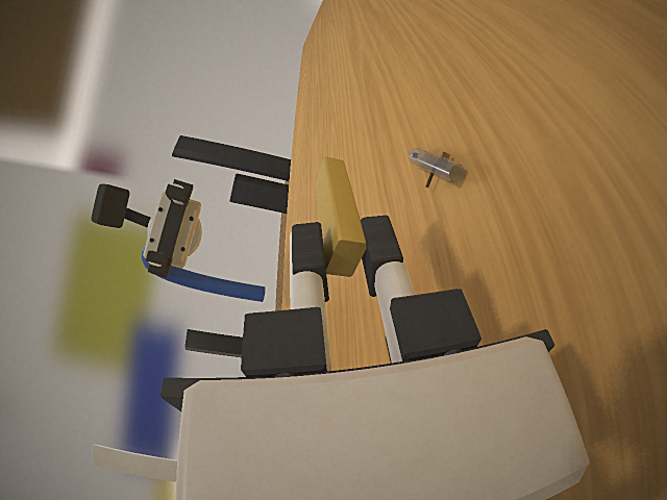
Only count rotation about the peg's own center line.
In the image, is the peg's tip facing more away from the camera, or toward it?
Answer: Away
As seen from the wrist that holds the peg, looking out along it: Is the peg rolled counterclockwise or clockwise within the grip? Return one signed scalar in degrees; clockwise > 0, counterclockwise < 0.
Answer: 20.2
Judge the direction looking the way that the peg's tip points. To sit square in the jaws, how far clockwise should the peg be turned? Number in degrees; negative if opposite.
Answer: -20.2
